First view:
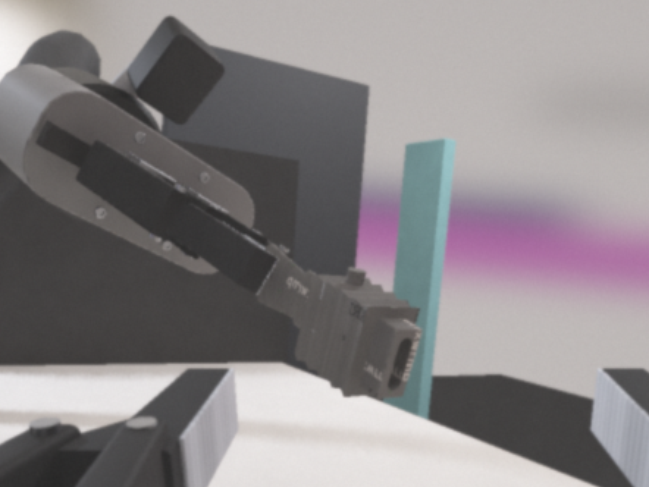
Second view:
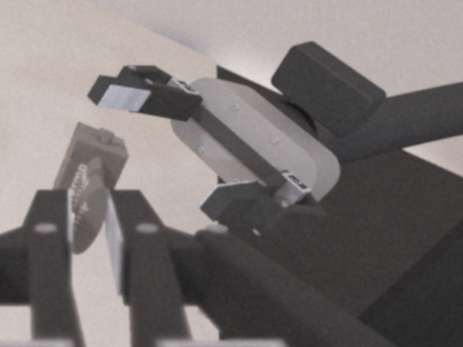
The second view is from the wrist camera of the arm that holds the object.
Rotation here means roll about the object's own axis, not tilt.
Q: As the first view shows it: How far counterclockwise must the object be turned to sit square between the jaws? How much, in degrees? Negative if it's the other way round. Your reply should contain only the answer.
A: -21.3
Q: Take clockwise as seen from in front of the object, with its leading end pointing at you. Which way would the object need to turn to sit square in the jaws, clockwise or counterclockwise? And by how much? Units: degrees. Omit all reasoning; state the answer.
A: clockwise, 21.3°
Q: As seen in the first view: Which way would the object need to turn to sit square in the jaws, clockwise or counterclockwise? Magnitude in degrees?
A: clockwise, 21.3°
